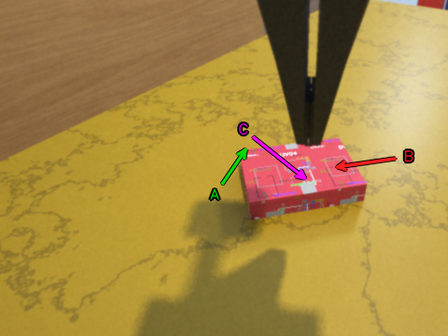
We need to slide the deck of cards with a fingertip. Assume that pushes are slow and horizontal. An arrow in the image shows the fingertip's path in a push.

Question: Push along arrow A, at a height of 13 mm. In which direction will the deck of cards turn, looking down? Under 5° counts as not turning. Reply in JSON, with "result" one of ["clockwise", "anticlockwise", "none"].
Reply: {"result": "clockwise"}

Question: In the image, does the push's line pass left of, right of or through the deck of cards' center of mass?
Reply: Left of it

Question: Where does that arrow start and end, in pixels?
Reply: From (222, 183) to (245, 150)
